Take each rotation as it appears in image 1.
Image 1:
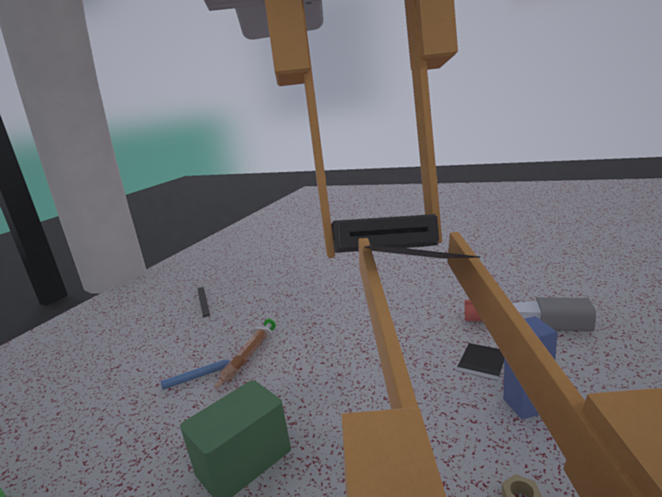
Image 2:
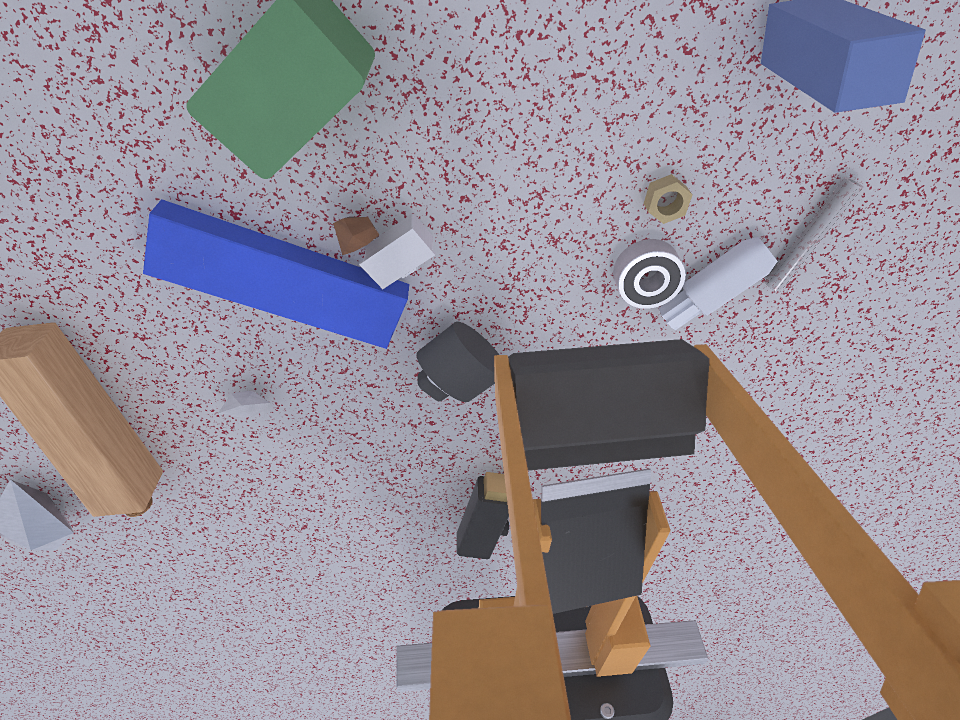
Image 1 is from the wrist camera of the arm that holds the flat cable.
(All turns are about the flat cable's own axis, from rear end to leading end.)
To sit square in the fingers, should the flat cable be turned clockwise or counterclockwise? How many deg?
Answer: counterclockwise, 10.2°
